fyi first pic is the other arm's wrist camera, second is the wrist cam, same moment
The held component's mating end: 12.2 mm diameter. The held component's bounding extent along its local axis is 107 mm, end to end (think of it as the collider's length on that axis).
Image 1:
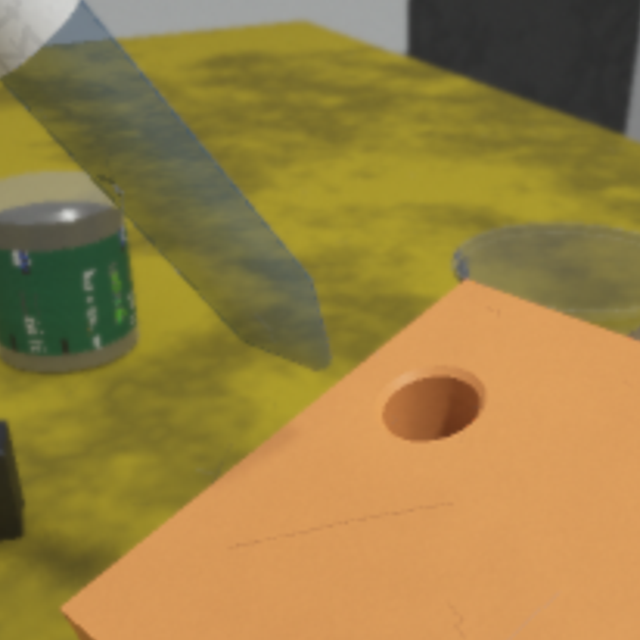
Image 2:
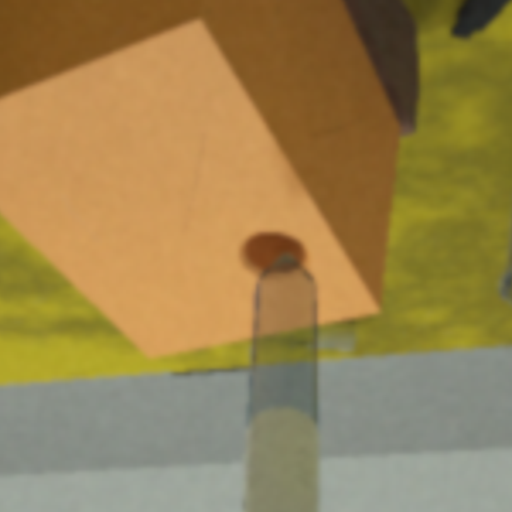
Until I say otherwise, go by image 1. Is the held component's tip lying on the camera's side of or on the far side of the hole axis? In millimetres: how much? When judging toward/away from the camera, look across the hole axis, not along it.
far side, 2 mm
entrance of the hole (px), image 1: (429, 402)
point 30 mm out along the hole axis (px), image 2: (256, 379)
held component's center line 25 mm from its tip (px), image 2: (285, 335)
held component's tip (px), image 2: (287, 260)
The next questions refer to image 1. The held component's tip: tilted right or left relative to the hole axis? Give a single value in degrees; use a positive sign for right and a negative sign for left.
+22
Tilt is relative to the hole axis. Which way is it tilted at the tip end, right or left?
right
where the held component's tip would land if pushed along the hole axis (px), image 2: (293, 218)
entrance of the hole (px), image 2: (274, 257)
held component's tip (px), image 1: (322, 362)
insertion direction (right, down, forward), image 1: [0.22, 0.68, 0.70]
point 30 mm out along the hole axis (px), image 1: (392, 213)
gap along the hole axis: 10 mm
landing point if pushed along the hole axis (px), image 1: (338, 418)
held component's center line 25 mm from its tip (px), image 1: (205, 228)
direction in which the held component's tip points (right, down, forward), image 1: [0.57, 0.56, 0.60]
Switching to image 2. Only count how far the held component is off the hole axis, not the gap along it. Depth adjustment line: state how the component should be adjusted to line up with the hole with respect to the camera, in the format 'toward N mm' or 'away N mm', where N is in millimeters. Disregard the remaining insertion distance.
away 13 mm
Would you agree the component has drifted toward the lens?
Yes
